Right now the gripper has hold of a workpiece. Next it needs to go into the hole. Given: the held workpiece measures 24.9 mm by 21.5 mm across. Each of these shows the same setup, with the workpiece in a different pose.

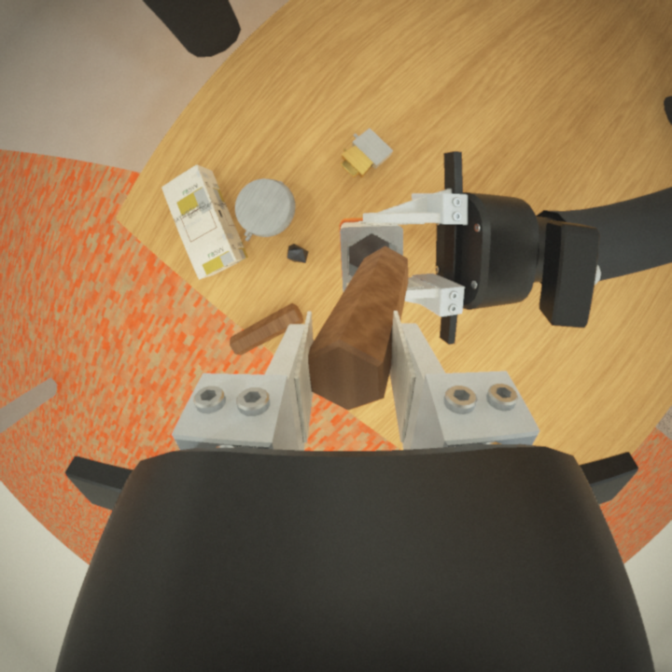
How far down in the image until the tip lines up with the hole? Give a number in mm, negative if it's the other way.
-2.7

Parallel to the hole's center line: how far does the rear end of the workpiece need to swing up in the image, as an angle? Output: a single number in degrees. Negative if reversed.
8

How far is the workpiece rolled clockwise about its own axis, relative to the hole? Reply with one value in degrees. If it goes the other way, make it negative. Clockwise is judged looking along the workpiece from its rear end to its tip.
-2

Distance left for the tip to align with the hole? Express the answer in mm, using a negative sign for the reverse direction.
6.8

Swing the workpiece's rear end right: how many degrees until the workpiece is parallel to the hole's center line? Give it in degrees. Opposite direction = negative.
13

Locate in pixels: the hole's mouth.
[372, 261]

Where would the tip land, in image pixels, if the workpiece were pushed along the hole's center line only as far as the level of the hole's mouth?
[385, 266]

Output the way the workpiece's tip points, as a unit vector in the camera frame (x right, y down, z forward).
[0.27, -0.52, 0.81]

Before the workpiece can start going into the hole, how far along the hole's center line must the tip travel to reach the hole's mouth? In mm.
Hard to tell from nearly end-on: probably 0 to 10 mm. A side view would settle it.

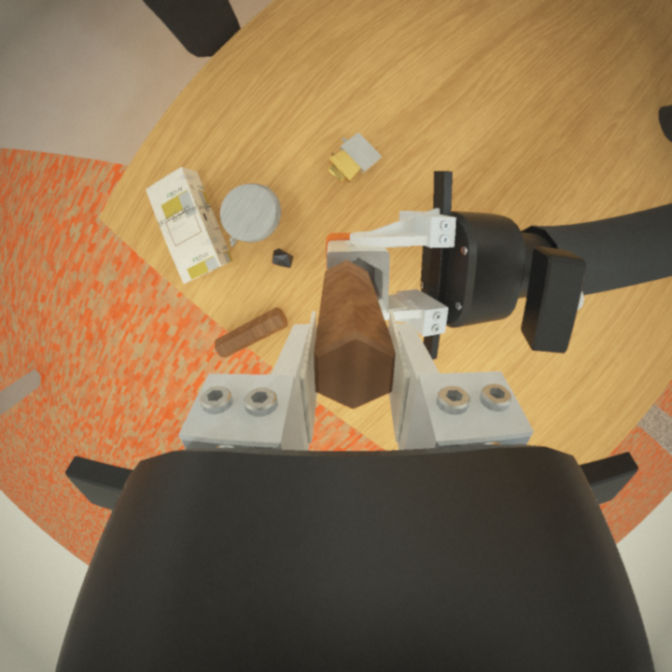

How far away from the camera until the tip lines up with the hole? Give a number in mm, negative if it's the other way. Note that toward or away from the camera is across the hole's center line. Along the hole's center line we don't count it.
3.1

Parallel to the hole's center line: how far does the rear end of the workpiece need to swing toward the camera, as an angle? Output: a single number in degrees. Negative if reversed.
-1

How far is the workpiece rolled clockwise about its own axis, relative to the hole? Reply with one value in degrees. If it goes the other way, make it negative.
2

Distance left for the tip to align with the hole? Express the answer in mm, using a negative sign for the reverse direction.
-6.1

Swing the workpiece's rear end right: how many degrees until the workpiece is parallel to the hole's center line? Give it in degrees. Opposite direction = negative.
0

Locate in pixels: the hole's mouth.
[358, 285]

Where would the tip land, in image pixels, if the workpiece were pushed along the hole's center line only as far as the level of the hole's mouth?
[345, 281]

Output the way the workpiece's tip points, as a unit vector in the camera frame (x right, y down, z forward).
[0.00, -0.43, 0.90]

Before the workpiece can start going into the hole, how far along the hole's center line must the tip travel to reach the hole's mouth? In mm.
2.0 mm

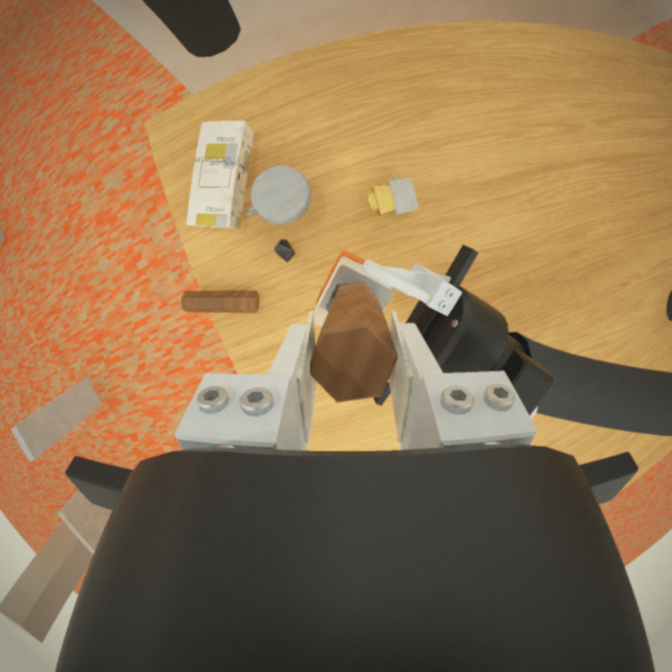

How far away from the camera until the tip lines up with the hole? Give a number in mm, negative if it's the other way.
2.8

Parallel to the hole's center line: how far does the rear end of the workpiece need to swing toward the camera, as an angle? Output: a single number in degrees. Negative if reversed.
-5

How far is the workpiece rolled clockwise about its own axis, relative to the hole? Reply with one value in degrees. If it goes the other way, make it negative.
-8

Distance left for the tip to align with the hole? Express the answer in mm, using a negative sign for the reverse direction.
1.6

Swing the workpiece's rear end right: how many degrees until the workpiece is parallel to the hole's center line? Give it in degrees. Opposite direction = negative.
1

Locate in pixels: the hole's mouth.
[352, 306]

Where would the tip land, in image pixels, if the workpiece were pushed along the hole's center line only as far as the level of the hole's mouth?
[355, 301]

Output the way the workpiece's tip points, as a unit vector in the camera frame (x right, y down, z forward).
[0.07, -0.28, 0.96]

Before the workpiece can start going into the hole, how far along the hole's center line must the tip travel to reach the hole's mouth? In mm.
4.6 mm

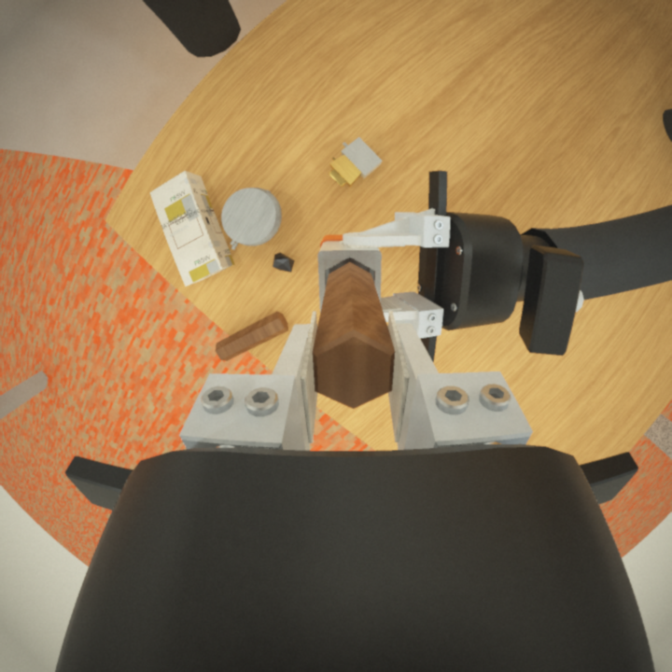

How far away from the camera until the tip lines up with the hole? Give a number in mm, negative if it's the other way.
0.0

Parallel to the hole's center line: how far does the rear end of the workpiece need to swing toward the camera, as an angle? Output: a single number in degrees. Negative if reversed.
0

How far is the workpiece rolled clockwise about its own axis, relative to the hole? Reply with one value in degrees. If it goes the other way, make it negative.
0

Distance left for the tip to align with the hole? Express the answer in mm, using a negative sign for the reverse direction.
0.0

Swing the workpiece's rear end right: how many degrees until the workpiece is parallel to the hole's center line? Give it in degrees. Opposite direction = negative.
0

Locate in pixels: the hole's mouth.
[349, 284]

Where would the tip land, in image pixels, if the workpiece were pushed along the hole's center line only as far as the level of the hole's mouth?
[349, 284]

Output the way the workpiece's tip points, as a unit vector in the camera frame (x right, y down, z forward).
[0.03, -0.41, 0.91]

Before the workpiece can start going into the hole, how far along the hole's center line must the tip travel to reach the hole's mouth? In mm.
1.3 mm

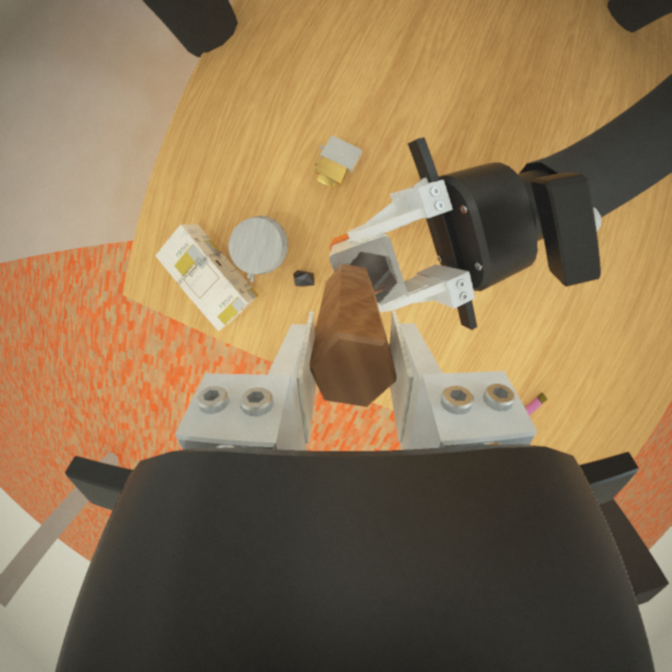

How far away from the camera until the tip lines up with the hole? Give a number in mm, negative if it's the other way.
-2.1

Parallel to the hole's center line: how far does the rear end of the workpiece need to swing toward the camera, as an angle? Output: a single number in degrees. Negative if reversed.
0

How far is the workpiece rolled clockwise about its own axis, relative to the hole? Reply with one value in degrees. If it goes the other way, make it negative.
1

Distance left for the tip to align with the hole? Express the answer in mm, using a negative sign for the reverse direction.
-10.8

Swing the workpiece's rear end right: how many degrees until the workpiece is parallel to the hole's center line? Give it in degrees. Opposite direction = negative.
0

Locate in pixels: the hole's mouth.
[370, 278]

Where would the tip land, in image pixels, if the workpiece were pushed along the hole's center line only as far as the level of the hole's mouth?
[349, 285]

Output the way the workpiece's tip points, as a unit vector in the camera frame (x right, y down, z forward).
[0.03, -0.41, 0.91]

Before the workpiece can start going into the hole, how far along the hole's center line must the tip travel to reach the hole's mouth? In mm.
Hard to tell from nearly end-on: probably 0 to 3 mm. A side view would settle it.

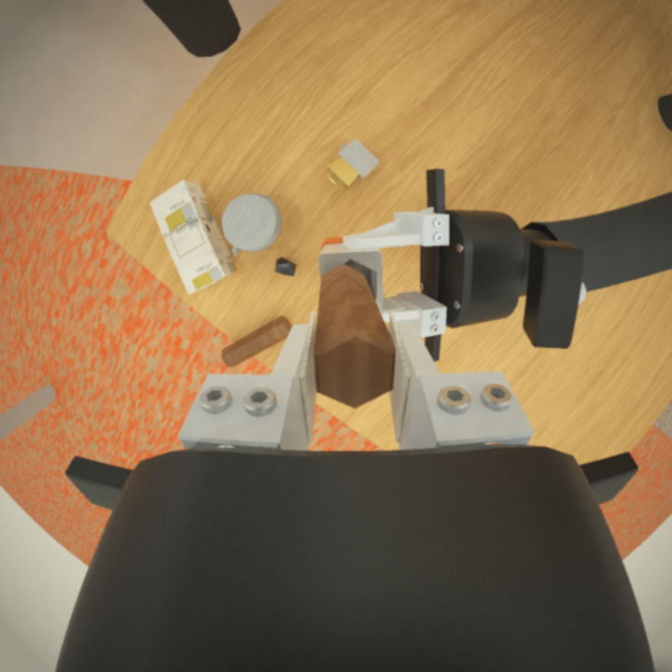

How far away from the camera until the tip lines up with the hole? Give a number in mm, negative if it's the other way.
0.7

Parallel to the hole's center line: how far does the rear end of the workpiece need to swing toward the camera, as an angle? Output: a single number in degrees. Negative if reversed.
0

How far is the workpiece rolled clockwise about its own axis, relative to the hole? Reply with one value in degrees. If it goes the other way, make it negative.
3

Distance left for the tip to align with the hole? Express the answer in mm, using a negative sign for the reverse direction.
-4.8

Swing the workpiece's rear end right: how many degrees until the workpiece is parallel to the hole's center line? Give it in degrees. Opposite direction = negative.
-3

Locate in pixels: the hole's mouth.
[351, 286]

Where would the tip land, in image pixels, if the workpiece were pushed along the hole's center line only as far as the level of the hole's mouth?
[342, 285]

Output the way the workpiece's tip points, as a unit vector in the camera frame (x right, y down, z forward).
[-0.02, -0.41, 0.91]

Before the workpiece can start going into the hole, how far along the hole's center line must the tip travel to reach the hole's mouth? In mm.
1.5 mm

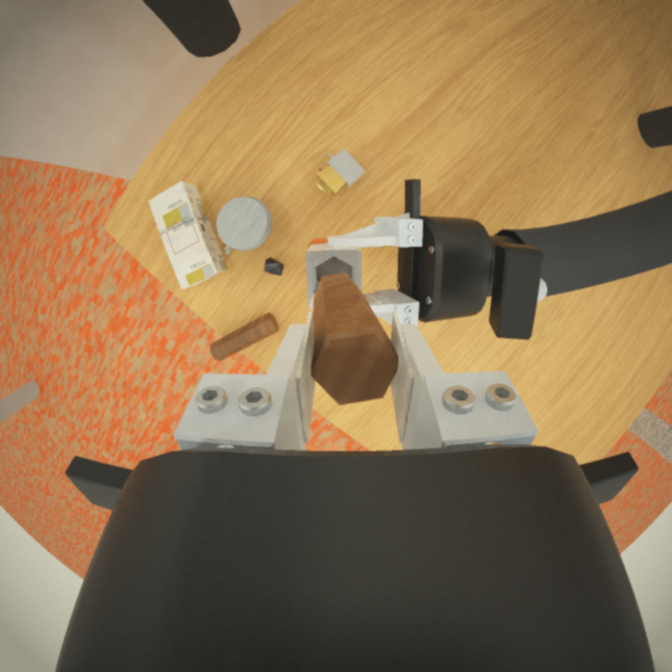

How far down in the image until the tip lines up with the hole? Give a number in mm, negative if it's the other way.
-1.6

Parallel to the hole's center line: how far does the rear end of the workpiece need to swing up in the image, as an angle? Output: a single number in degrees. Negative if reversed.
-2

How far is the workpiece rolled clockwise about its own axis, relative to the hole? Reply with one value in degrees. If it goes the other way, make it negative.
23

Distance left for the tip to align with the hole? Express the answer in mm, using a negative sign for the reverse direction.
1.5

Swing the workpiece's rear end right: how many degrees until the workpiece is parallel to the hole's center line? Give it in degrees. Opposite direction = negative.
-3

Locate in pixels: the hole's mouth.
[334, 280]

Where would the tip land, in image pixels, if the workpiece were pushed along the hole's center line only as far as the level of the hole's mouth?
[336, 283]

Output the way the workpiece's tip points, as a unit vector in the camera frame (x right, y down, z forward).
[-0.06, -0.35, 0.93]

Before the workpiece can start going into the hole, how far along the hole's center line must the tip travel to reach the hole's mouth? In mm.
Hard to tell from nearly end-on: probably 8 to 28 mm. A side view would settle it.

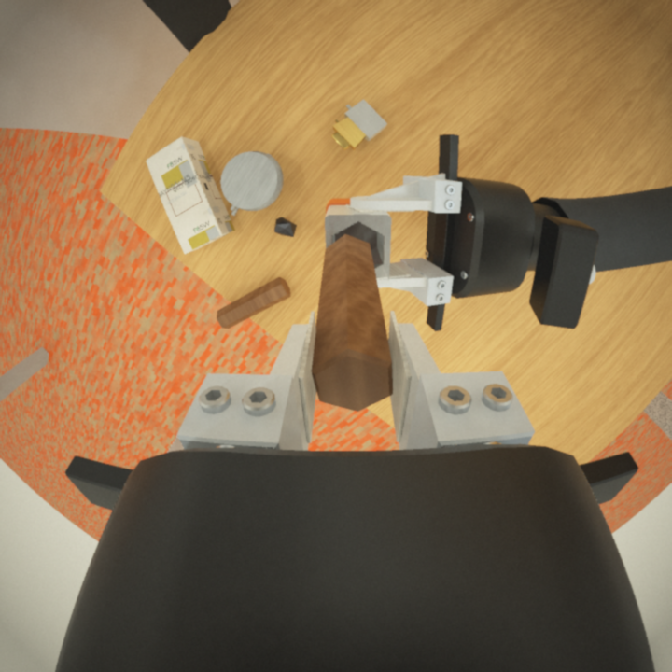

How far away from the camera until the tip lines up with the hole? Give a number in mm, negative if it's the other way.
-2.6

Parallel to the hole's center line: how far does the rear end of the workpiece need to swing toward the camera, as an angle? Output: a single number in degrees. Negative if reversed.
6

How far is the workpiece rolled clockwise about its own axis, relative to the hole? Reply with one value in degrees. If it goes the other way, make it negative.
-7

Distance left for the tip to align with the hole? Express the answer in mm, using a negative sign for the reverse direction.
-4.9

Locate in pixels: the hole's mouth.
[358, 250]

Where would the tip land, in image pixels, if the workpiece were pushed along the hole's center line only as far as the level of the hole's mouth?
[348, 255]

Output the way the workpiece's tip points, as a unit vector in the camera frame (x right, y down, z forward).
[0.02, -0.61, 0.80]

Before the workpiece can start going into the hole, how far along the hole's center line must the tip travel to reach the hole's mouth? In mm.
1.4 mm
